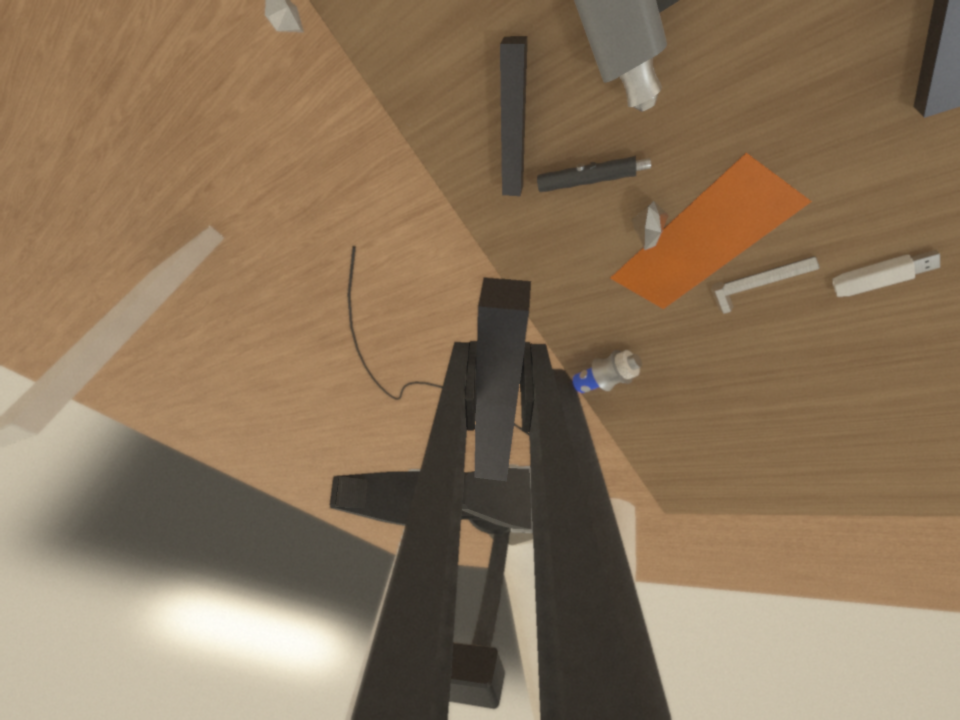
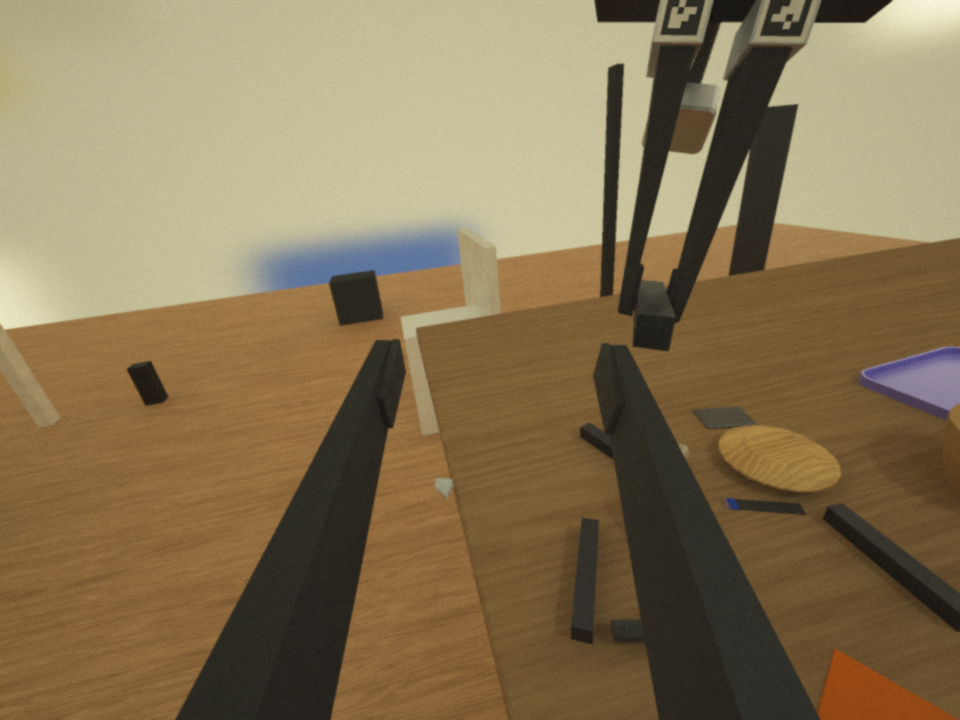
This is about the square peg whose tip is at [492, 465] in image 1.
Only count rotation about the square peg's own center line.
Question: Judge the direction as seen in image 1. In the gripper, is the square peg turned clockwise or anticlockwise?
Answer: clockwise
